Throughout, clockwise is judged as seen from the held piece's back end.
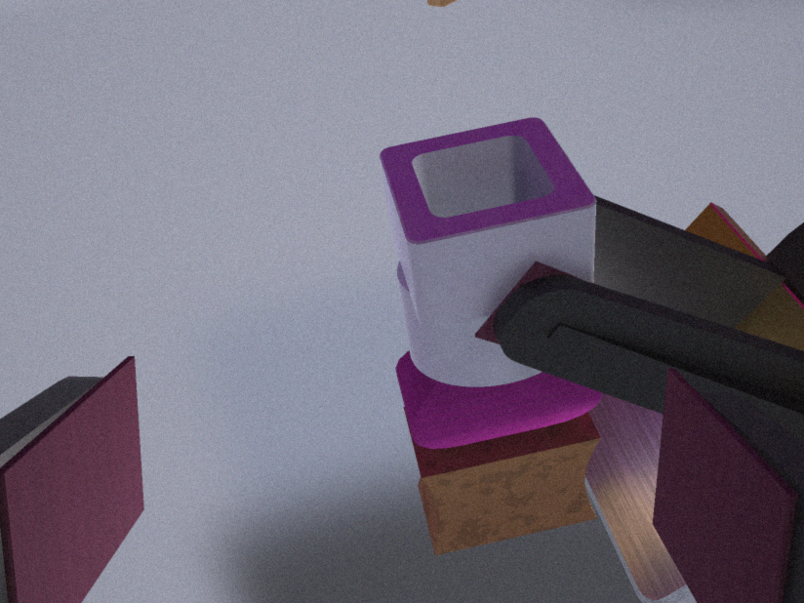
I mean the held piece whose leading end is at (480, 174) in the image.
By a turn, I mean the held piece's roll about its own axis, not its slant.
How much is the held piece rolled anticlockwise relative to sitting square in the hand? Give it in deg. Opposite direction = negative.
+4.2
